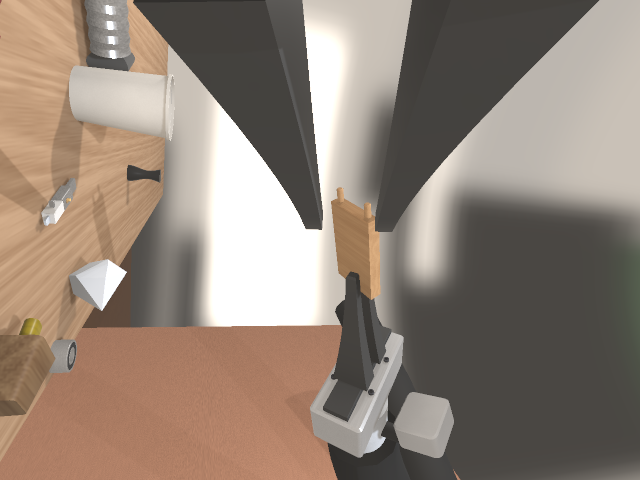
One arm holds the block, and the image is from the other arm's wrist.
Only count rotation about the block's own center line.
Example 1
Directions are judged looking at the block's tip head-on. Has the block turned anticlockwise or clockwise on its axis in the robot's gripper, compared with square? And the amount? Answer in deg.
clockwise, 26 deg

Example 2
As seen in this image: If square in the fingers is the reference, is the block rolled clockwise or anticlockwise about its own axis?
clockwise

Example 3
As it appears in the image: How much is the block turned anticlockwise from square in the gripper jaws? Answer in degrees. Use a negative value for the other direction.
-26

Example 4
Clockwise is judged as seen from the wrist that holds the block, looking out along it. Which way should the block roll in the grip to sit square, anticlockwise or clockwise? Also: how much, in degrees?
clockwise, 26 deg
